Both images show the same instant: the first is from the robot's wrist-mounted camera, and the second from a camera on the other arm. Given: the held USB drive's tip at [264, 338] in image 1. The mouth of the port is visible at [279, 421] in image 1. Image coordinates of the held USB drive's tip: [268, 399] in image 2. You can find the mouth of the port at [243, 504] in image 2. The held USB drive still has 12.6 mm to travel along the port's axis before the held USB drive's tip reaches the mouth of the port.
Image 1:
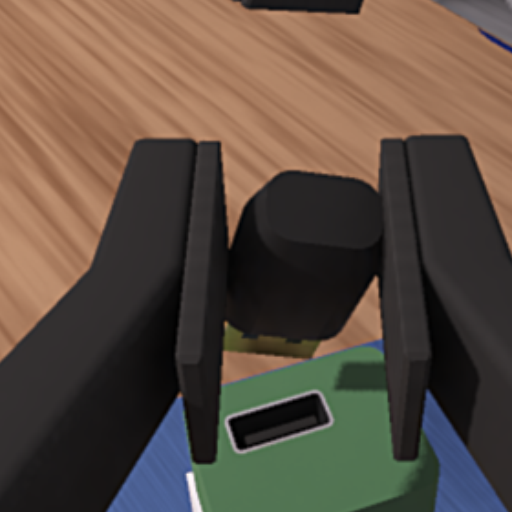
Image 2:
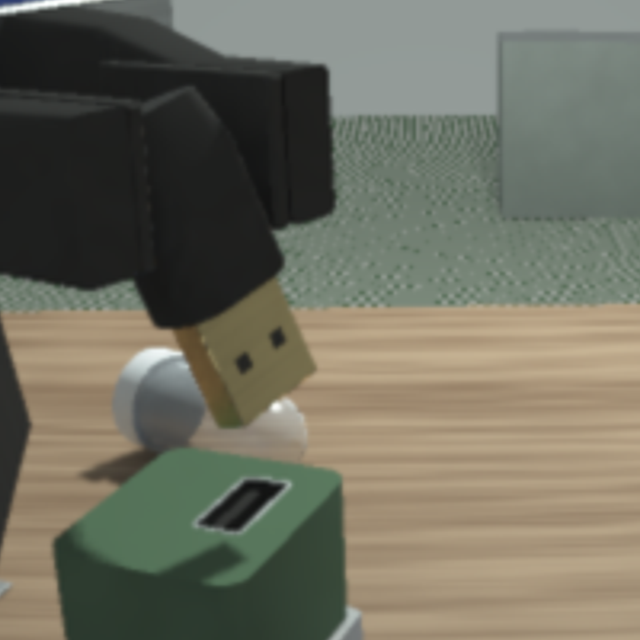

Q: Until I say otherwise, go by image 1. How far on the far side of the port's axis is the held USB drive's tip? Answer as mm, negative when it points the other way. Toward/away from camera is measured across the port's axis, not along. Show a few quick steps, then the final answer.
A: Image 1: bottom at [264, 338], port at [279, 421]
Image 2: bottom at [268, 399], port at [243, 504]
Let g be the gap along the axis, d the offset away from image 1's camera, and s the offset to the right in image 1
s ≈ -1.2 mm
In image 1 it looks 10.0 mm out along the axis: 0.57 g + 0.82 d + 0.01 s = 10.0
In image 2 it looks 10.7 mm out along the axis: 0.9 g - 0.3 d - 0.32 s = 10.7
Solving: g = 12.6 mm, d = 3.4 mm
Final answer: 3.4
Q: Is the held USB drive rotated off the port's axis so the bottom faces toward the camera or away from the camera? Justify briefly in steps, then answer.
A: Bottom at [264, 338]
30 mm back along its center line: [318, 222]
If it were straight, that would be at [252, 154]
The difference has a component of 57.0 px toward the camera
At about 6.58 px/mm, that's 57.0 / 6.58 = 8.7 mm
Its tail end leans asin(8.7 / 30) = 17° that way, so its bottom points away from the camera
Final answer: away
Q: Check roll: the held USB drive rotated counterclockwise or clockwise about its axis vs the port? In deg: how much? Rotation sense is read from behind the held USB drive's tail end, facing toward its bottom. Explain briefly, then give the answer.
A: Across its bottom, its midline runs from [216, 333] to [311, 343]
Matched to the port, that would run from [218, 348] to [309, 329]
So it's rolled about 19° clockwise
Final answer: clockwise, 19 degrees
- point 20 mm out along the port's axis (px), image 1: [273, 321]
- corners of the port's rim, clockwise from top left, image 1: [226, 419], [318, 391], [331, 423], [237, 452]
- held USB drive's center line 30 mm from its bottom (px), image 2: [149, 136]
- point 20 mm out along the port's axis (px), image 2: [232, 329]
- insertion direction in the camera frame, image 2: [0.01, 0.95, 0.31]
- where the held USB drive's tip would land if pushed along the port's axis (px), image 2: [275, 508]
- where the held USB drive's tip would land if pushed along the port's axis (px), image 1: [268, 399]
